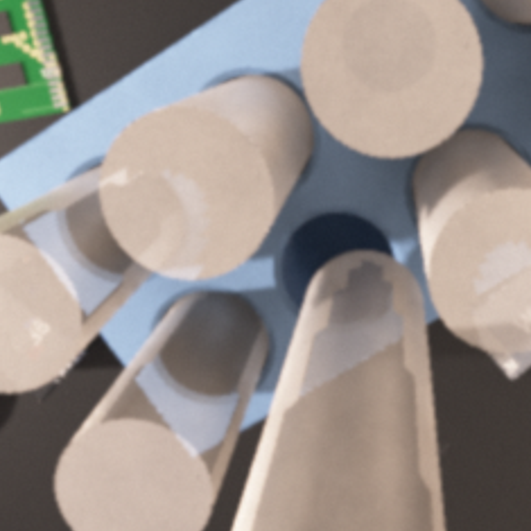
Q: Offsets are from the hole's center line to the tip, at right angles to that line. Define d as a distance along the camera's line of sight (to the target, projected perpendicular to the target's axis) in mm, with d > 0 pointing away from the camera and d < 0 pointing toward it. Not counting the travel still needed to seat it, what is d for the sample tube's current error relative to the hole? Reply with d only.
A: 4
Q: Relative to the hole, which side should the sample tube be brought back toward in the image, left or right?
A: Left
